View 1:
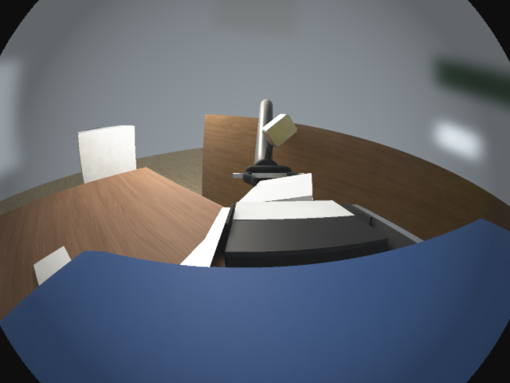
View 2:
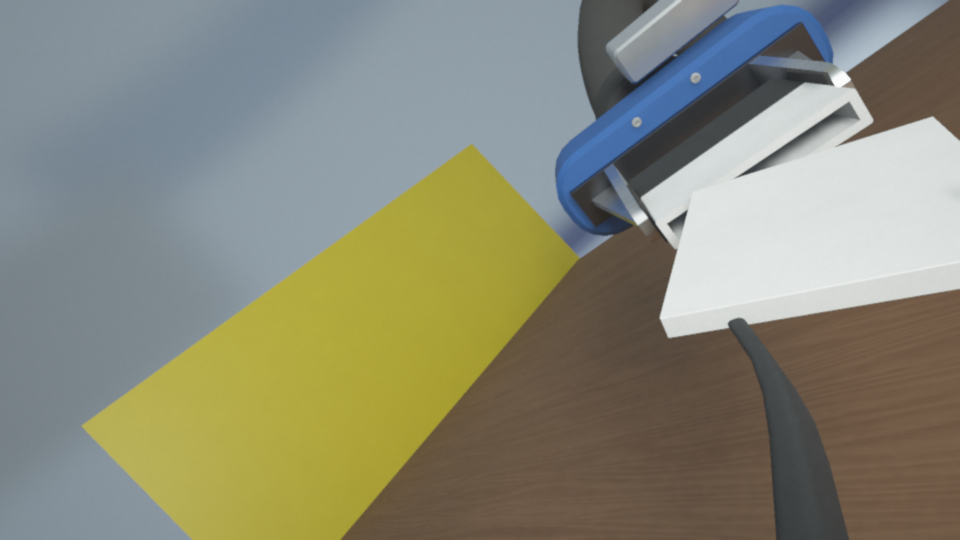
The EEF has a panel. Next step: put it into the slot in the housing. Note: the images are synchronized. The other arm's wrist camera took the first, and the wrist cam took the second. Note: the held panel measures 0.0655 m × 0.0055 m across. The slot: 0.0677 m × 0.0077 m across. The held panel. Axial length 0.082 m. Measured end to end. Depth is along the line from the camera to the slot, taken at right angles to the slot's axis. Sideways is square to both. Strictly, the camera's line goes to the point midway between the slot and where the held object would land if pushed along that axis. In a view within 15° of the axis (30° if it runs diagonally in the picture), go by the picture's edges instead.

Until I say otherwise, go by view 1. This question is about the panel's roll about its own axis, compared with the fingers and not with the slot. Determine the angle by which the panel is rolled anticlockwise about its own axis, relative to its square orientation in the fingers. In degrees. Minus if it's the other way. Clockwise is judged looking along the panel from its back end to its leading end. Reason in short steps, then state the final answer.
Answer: Across its leading end, its midline runs from (236, 207) to (312, 198)
Square in the fingers, that would run from (235, 199) to (312, 207)
So it's rolled about 14° clockwise
Answer: -14

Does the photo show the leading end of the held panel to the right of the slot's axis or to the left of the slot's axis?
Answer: left

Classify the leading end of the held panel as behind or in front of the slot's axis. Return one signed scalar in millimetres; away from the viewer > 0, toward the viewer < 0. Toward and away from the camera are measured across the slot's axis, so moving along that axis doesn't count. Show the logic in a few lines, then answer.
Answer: View 1: leading end at (272, 203), slot at (287, 210)
View 2: leading end at (802, 166), slot at (758, 174)
Let g be the gap along the axis, d the offset away from view 1's camera, and s the offset to the right in view 1
s ≈ -7.7 mm
In view 1 it looks 10.8 mm out along the axis: 0.38 g - 0.92 d - 0.07 s = 10.8
In view 2 it looks 8.9 mm out along the axis: 0.4 g + 0.59 d - 0.7 s = 8.9
Solving: g = 15.7 mm, d = -4.7 mm
Answer: -4.7

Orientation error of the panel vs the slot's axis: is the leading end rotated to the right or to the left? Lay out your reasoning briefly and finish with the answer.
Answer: Leading end at (272, 203)
50 mm back along its center line: (281, 186)
If it were straight, that would be at (266, 190)
The difference has a component of 15.0 px to the right
At about 0.93 px/mm, that's 15.0 / 0.93 = 16.1 mm
Its back end leans asin(16.1 / 50) = 19° that way, so its leading end points to the left
Answer: left

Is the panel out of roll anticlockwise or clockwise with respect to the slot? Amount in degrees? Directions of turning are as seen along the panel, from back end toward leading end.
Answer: clockwise, 13°

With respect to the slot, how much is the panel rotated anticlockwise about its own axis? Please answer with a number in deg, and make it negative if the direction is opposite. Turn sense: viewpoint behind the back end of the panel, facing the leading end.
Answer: -13
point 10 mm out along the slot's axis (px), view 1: (284, 206)
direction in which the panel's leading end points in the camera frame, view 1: [-0.30, 0.30, -0.91]
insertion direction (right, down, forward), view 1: [0.02, 0.22, -0.98]
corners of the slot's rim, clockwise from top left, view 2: (666, 223), (849, 101), (860, 120), (678, 239)
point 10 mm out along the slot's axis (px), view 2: (769, 181)
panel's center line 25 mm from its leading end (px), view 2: (808, 194)
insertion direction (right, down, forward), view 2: [0.11, -0.38, 0.92]
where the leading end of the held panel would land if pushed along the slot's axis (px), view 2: (782, 156)
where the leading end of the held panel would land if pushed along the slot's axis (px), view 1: (274, 209)

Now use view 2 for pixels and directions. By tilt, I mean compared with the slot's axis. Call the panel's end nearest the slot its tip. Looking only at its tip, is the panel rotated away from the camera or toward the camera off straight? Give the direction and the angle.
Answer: Away from the camera, 13°

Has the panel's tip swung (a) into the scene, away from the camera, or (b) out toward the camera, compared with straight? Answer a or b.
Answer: a
